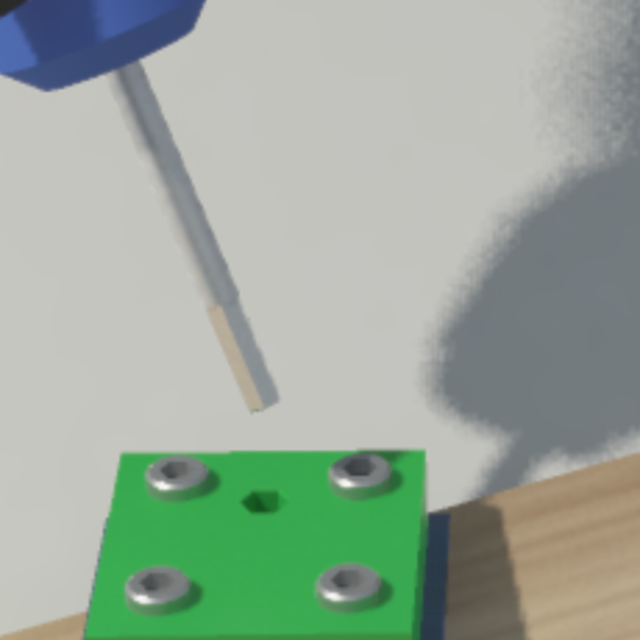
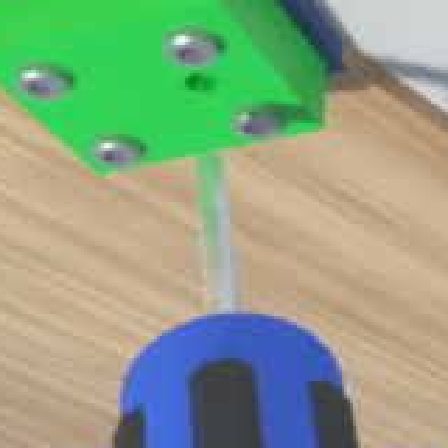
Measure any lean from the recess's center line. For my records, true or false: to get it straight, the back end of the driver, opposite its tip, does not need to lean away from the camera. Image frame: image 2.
False
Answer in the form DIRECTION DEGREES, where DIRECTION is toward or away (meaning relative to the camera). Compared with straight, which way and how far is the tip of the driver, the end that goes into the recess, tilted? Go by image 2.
away 27
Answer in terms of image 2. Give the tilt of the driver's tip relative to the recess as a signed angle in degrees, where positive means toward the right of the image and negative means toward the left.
-5°
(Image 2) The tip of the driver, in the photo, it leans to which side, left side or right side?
left
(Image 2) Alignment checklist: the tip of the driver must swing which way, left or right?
right
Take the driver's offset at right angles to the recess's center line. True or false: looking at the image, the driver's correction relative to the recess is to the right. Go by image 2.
False
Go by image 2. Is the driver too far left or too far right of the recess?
right
